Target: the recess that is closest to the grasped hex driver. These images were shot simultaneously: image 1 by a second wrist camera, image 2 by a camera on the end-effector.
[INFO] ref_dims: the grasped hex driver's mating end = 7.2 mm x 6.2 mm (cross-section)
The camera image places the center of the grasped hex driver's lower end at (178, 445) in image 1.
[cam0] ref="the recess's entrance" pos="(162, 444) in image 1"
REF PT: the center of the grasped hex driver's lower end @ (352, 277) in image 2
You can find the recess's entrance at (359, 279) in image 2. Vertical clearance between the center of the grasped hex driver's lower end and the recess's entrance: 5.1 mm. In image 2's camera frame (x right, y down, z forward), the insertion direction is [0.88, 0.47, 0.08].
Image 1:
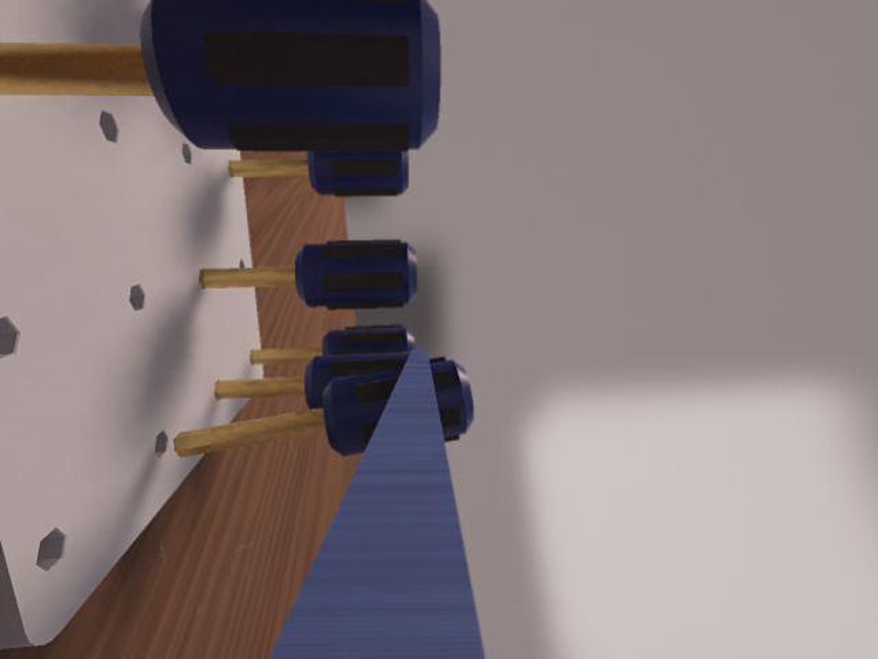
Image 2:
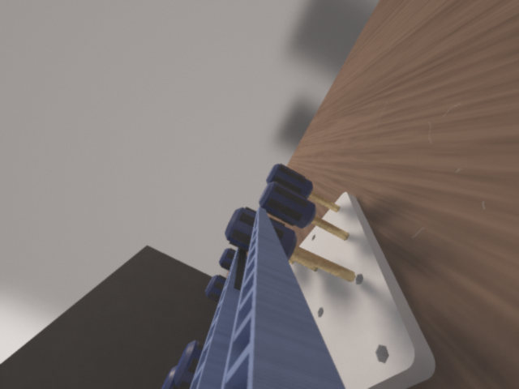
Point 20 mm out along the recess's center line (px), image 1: (233, 439)
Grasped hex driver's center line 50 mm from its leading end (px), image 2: (280, 244)
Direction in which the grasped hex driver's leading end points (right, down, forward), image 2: [0.91, 0.41, -0.02]
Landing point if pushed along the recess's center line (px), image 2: (359, 280)
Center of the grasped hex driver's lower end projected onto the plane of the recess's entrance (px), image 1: (159, 446)

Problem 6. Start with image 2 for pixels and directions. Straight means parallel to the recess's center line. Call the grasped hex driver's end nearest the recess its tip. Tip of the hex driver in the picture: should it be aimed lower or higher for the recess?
lower

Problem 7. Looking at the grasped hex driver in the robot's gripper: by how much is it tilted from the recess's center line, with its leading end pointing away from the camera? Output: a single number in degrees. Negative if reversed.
-6

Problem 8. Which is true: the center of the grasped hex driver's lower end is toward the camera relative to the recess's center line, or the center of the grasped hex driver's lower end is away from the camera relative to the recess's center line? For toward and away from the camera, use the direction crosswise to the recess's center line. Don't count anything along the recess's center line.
Toward

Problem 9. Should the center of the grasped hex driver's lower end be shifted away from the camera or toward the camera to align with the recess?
Away

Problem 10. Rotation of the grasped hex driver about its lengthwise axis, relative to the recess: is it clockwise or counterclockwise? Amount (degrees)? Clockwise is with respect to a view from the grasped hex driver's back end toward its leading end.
0°
